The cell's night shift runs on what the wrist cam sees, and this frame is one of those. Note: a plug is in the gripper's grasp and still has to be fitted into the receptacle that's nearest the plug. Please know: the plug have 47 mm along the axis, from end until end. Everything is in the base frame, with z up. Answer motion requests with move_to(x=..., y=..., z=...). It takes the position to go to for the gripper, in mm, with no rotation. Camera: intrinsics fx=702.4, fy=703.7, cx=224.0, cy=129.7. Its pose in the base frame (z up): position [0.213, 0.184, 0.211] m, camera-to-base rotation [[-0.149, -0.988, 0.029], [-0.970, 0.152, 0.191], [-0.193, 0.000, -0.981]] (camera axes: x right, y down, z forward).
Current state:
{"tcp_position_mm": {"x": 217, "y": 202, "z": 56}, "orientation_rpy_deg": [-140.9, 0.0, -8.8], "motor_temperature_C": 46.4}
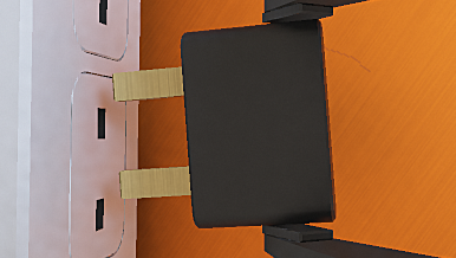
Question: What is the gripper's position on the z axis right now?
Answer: 56
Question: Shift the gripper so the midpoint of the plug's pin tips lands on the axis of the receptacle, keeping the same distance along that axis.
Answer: move_to(x=209, y=203, z=47)
